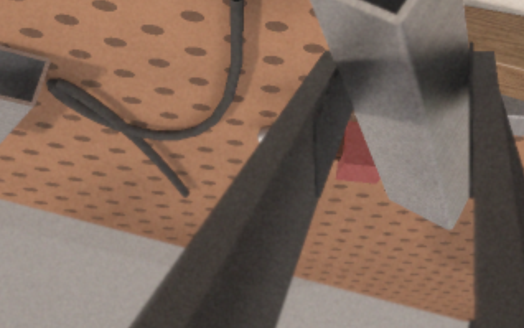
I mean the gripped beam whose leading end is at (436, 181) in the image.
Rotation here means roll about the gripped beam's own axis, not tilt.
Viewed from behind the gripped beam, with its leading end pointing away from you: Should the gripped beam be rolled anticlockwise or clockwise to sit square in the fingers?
anticlockwise
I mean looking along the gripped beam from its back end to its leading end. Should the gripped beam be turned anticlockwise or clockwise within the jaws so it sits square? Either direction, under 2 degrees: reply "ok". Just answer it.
anticlockwise
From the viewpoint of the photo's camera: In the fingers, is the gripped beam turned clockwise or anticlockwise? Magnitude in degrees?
27 degrees clockwise
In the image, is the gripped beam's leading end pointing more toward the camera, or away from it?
away
